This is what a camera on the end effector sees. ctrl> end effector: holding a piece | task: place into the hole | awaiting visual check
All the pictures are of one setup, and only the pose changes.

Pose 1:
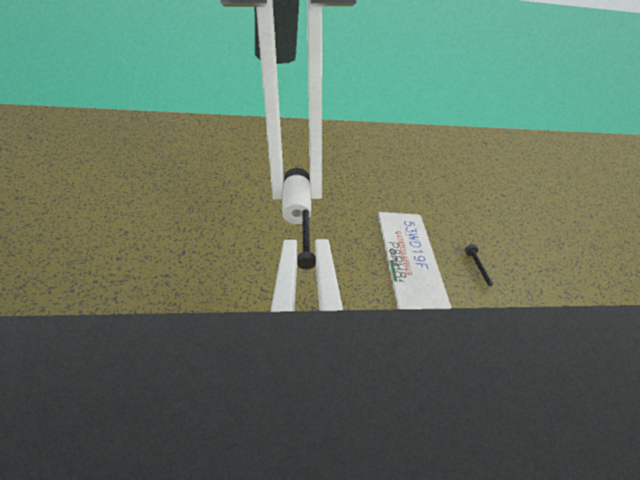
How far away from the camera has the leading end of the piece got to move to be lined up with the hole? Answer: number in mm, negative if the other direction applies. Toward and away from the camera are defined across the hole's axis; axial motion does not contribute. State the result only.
2

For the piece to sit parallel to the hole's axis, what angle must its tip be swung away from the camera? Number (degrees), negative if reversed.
0.0

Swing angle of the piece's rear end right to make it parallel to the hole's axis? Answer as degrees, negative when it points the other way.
0.0

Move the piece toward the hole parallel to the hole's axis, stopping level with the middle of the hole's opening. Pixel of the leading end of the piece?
(305, 210)

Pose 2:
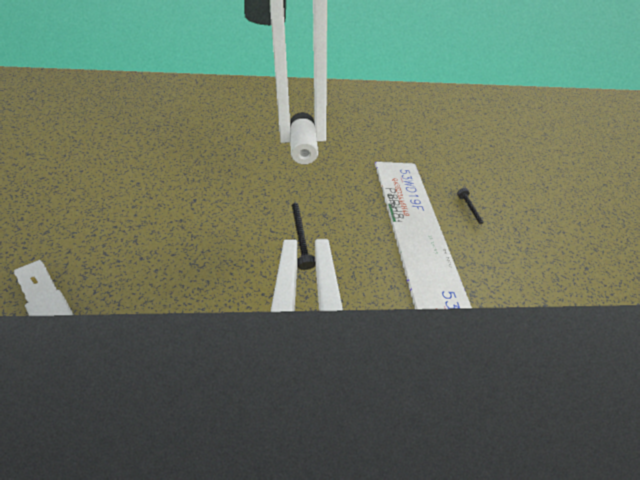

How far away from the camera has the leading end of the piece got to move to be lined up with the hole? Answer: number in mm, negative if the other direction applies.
-1

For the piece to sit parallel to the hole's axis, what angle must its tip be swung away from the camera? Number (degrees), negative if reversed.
9.8

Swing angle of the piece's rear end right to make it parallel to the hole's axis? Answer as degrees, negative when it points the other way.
-6.6

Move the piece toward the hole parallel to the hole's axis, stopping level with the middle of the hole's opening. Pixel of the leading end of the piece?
(292, 156)

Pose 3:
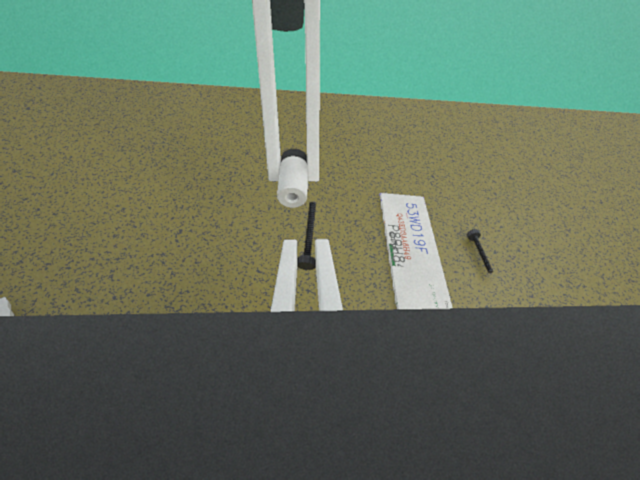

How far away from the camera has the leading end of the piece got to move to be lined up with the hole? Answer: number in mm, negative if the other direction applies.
1

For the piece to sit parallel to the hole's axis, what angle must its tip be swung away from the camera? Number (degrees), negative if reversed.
10.7

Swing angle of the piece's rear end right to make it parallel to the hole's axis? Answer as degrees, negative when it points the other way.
4.0

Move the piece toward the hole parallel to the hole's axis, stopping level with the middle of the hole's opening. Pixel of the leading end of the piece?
(312, 197)
